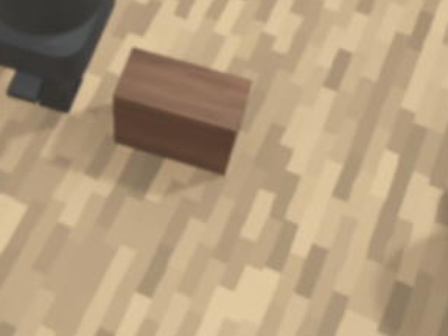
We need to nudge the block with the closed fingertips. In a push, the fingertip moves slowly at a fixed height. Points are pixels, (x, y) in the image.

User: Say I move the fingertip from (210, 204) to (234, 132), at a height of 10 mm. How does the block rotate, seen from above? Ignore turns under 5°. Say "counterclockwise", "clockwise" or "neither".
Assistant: counterclockwise
